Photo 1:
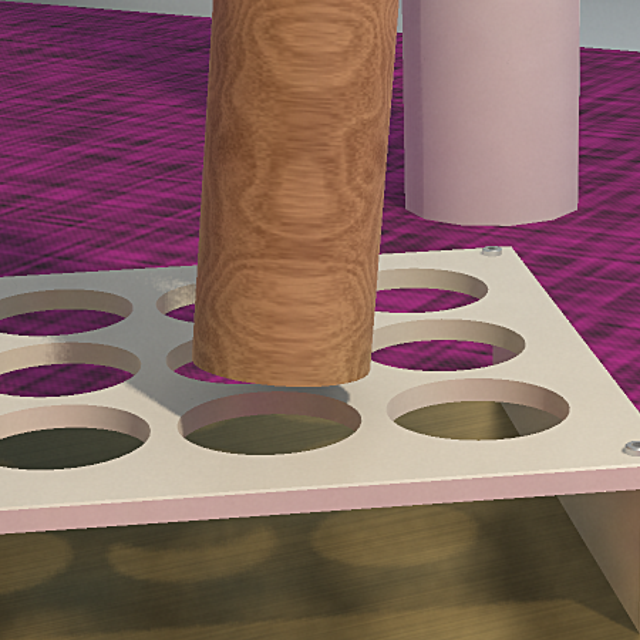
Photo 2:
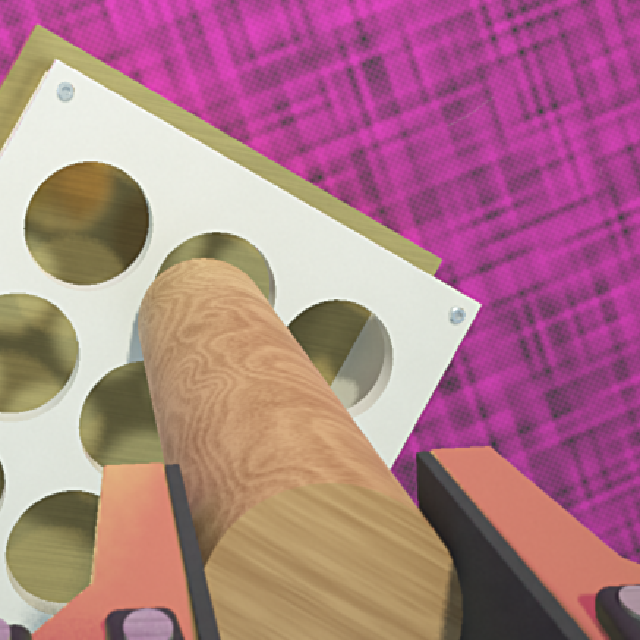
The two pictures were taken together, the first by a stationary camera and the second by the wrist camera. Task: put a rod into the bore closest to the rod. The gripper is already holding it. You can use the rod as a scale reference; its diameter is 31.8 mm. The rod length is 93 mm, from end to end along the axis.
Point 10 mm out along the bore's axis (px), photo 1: (267, 368)
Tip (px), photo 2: (203, 323)
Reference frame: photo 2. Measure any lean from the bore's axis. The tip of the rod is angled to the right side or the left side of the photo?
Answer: It is angled to the right side.
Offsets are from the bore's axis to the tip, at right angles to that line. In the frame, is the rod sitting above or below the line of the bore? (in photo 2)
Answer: Below
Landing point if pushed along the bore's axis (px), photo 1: (282, 409)
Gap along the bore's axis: 8.7 mm
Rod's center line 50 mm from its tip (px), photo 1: (300, 82)
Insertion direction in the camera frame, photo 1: [0.03, 0.95, 0.30]
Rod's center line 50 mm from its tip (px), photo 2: (249, 428)
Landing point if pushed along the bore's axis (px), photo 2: (193, 310)
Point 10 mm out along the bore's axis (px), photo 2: (227, 309)
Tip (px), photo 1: (280, 363)
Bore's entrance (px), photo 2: (214, 295)
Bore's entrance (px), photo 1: (269, 421)
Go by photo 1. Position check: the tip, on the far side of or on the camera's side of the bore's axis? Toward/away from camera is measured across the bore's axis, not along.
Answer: Far side
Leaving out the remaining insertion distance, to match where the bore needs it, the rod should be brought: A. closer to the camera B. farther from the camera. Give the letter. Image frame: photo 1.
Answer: A
